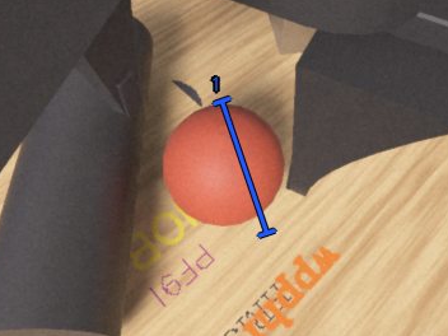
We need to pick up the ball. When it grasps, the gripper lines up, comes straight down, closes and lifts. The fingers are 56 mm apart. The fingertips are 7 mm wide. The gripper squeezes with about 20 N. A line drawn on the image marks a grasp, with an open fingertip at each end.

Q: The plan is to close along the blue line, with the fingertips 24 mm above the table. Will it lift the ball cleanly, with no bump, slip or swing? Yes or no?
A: Yes
